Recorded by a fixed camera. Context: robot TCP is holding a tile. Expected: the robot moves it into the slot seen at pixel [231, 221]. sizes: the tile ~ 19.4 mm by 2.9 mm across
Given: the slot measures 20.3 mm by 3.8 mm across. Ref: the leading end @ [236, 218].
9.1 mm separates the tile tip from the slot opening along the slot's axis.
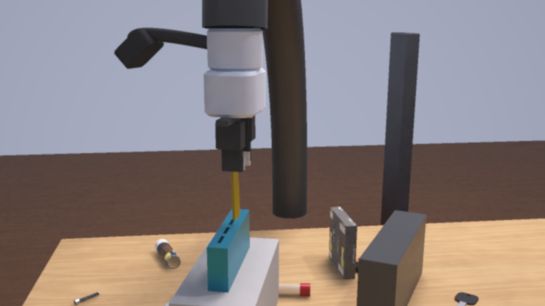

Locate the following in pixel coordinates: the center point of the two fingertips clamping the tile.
[236, 167]

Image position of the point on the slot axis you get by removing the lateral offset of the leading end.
[231, 214]

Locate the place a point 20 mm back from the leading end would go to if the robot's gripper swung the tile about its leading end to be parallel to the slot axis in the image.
[236, 200]

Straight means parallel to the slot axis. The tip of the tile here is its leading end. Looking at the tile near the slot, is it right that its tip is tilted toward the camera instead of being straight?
Yes

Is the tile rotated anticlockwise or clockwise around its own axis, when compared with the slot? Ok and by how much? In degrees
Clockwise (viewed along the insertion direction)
5° clockwise

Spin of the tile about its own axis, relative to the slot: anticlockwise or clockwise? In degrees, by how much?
5° clockwise

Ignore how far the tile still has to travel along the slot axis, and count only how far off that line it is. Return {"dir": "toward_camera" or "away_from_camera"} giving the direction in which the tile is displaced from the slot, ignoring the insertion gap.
{"dir": "toward_camera"}

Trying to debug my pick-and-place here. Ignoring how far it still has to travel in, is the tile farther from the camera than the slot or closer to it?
Closer

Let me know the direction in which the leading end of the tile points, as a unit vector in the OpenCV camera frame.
[0.03, 0.99, 0.16]

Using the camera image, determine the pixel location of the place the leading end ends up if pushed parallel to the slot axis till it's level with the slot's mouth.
[236, 226]
